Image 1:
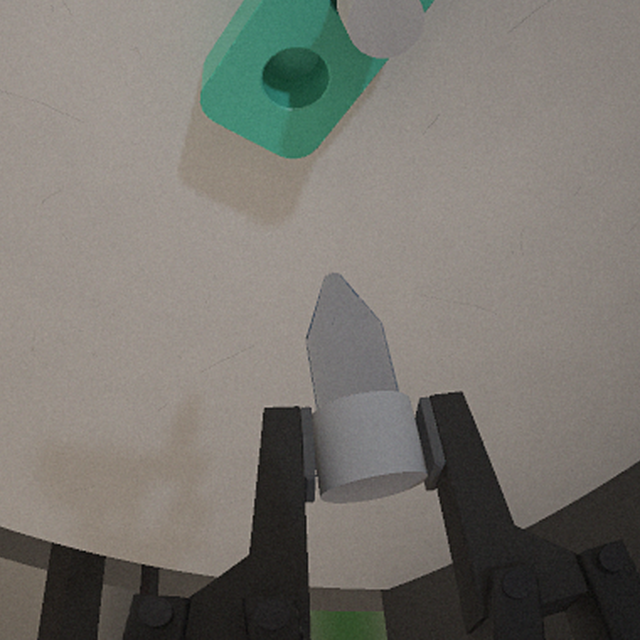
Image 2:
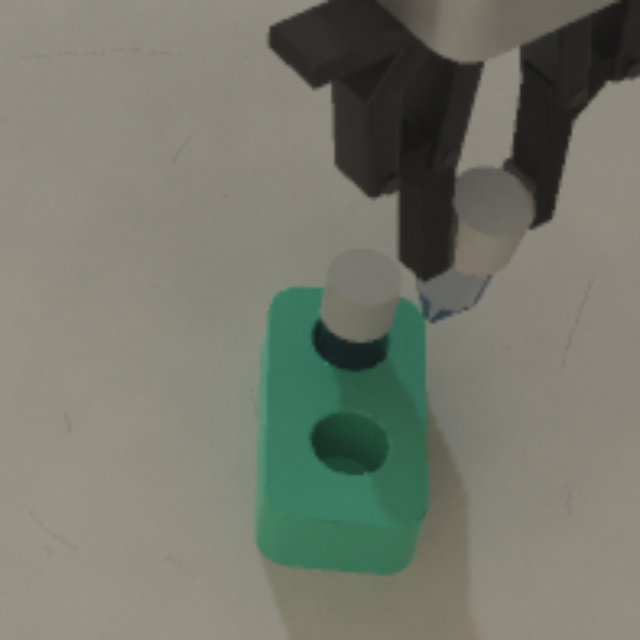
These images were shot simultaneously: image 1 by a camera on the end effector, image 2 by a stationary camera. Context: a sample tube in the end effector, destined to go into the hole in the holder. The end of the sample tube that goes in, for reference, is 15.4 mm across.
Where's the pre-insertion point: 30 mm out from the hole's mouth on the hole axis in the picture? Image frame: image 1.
[307, 135]
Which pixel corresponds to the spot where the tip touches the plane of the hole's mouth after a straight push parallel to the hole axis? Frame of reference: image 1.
[302, 120]
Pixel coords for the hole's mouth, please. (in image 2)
[350, 442]
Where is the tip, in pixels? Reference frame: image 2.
[431, 315]
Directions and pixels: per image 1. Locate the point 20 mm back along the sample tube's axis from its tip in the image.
[350, 362]
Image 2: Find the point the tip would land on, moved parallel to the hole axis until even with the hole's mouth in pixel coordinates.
[388, 478]
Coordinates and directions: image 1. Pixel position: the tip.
[332, 278]
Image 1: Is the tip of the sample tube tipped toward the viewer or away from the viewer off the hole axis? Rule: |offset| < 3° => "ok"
Toward
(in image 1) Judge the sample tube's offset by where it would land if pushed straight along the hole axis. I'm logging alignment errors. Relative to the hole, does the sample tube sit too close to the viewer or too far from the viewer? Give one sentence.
It sits too far from the viewer.
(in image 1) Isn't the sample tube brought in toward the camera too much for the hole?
No
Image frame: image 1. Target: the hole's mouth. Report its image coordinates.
[296, 79]
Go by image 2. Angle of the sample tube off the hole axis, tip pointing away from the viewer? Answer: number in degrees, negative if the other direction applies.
4
